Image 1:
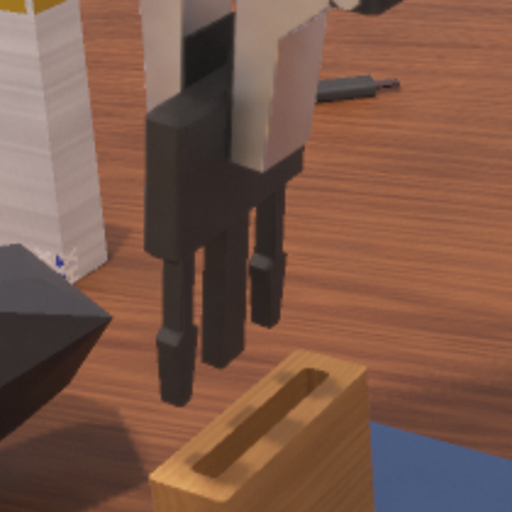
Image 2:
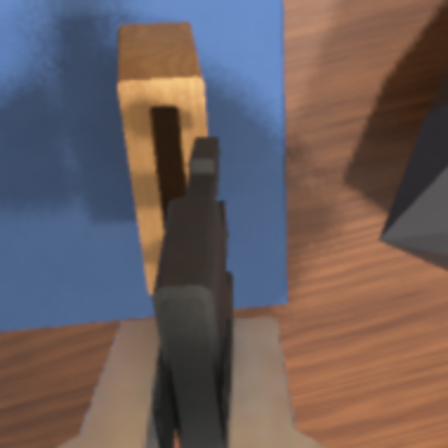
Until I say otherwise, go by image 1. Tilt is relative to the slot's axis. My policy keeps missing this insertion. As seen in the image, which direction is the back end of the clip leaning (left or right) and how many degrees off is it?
Right, 6 degrees
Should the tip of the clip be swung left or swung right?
It should be swung right.
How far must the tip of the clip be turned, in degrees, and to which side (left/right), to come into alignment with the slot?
6 degrees, right
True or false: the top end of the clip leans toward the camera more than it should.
True
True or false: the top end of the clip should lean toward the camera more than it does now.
False
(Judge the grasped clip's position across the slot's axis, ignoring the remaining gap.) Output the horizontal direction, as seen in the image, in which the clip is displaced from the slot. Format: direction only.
left
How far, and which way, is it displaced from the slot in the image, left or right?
5.8 mm left
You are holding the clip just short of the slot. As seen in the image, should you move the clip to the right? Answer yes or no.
Yes
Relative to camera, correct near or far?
Near
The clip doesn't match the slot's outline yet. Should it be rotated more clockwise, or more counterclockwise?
It should be rotated more clockwise.
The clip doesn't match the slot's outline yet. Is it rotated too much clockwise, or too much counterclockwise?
It's rotated too much counterclockwise.
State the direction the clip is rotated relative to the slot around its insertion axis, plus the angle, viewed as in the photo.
counterclockwise, 2°
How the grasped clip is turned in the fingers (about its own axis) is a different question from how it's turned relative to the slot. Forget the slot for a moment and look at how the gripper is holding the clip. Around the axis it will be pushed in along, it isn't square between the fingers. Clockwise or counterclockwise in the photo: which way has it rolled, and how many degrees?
counterclockwise, 2 degrees
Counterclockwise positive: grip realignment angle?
-2°
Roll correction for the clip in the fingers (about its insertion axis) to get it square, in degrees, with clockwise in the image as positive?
2°
